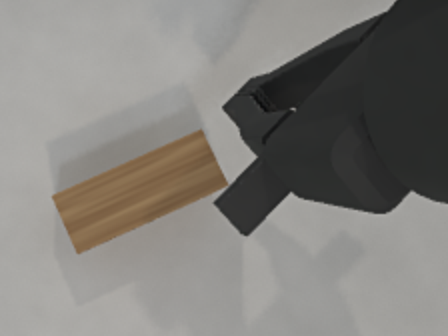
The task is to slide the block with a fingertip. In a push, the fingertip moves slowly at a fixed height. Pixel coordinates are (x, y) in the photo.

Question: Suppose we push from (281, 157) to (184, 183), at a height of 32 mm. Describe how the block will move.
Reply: It slides along with almost no turn.

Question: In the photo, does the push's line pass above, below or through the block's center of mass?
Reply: Through it

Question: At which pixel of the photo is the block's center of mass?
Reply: (136, 195)

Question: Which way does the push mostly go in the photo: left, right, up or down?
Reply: left
